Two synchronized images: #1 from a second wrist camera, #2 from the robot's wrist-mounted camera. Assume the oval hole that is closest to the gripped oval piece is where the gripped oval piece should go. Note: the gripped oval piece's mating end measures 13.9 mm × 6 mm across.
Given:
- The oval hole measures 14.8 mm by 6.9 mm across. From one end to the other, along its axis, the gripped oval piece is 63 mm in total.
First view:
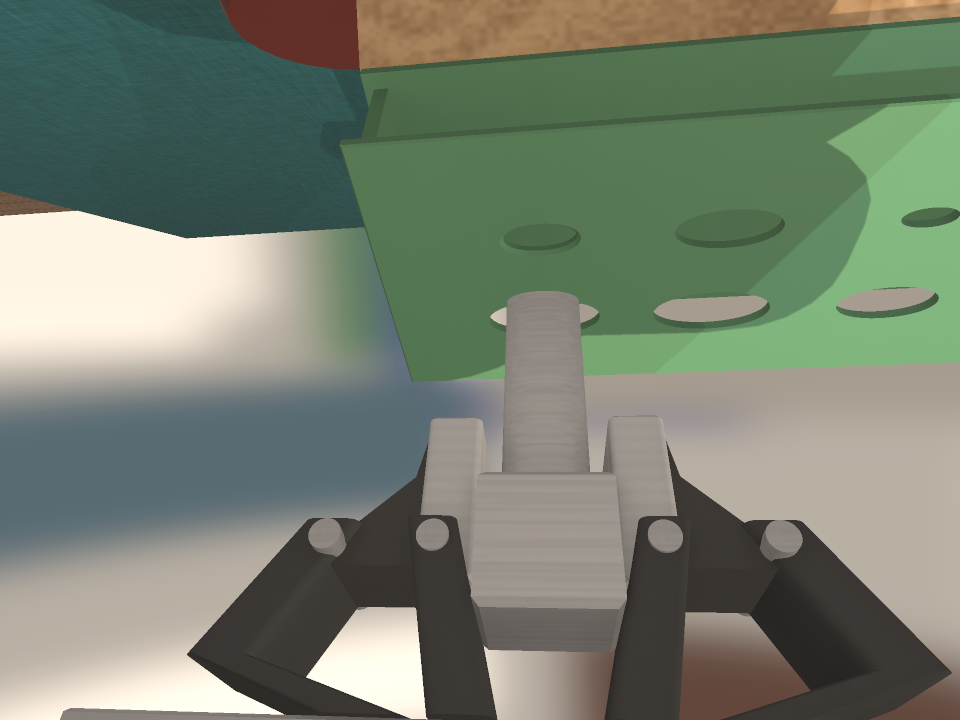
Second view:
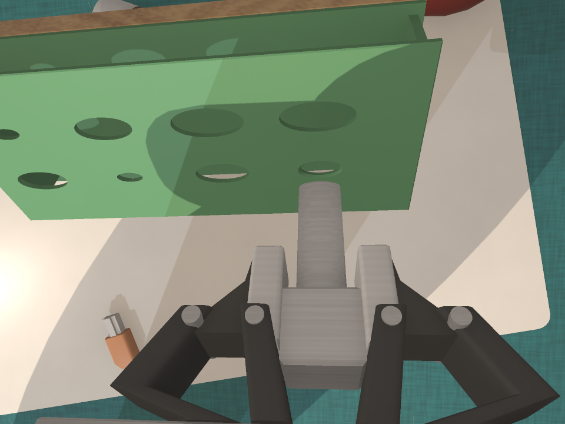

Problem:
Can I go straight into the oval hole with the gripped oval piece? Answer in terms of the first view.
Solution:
Not yet. Shift the gripped oval piece 4.2 mm toward the viewer. Then push it straight in.
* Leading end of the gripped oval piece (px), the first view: (542, 300)
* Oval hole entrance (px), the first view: (539, 240)
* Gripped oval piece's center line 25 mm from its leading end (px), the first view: (544, 405)
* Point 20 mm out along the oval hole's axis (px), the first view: (541, 313)
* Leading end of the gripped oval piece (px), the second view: (319, 186)
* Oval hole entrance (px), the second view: (320, 169)
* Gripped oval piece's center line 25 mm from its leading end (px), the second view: (320, 247)
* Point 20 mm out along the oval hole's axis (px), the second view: (320, 211)
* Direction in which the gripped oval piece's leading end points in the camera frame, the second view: [0.05, -0.77, 0.64]
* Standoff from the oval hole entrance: 12.7 mm
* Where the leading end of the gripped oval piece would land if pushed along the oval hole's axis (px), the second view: (319, 161)
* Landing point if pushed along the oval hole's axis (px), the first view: (541, 255)
